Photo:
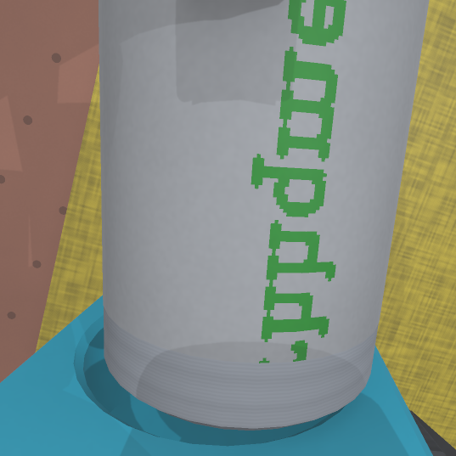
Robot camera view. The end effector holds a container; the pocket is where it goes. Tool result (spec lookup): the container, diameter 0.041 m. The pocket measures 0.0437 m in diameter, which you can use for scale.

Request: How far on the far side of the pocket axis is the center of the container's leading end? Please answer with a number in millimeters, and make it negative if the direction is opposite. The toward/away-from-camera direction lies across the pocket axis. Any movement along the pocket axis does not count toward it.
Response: -3.1
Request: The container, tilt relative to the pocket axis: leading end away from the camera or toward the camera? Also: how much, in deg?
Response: Toward, 1 degree
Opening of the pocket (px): [220, 338]
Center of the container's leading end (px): [237, 346]
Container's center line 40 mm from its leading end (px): [254, 87]
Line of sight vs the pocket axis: 60 degrees
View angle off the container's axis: 61 degrees
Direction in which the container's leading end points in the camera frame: [-0.06, 0.98, 0.21]
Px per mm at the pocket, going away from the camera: 3.0
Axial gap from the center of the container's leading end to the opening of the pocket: 0.5 mm
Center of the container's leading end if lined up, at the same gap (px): [220, 335]
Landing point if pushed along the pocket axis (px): [237, 349]
